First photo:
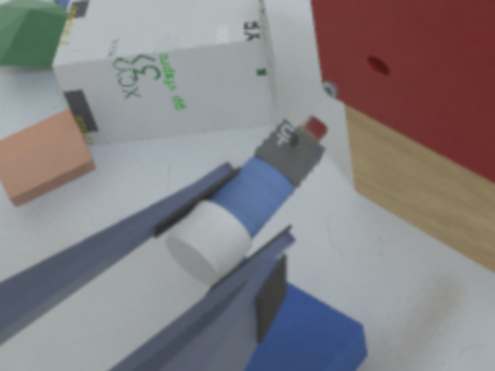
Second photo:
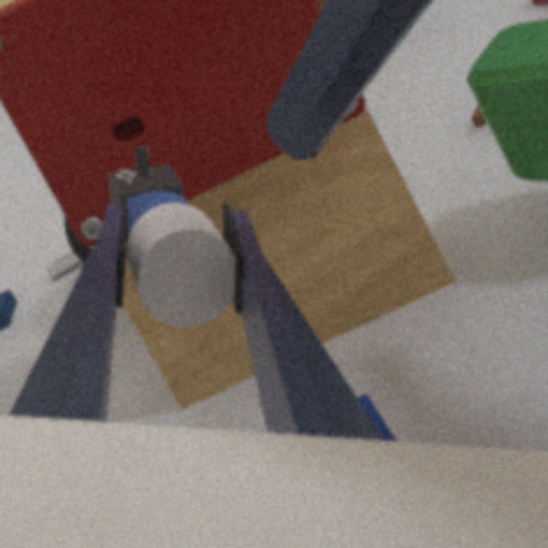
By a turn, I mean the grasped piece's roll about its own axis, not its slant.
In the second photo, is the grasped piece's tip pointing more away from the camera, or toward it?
away
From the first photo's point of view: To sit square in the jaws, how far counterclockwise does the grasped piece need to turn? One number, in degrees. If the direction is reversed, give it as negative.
-7
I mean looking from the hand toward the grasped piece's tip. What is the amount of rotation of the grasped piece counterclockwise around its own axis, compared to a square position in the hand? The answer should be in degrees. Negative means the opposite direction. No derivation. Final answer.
7
